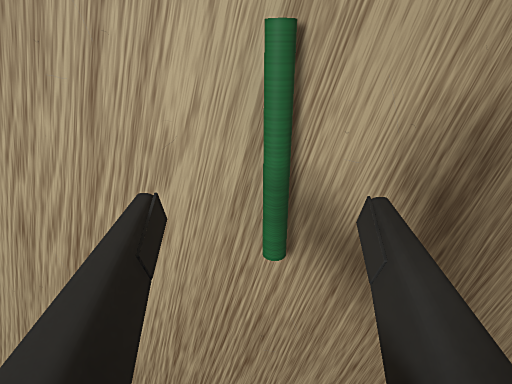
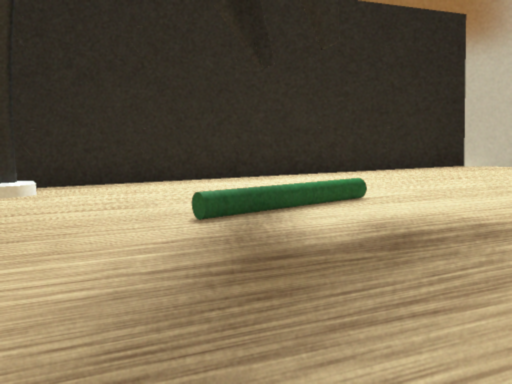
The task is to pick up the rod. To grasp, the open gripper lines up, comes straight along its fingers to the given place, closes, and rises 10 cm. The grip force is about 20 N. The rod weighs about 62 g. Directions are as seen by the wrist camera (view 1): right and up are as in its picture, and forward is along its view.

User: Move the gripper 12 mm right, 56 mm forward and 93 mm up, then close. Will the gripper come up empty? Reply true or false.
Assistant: true
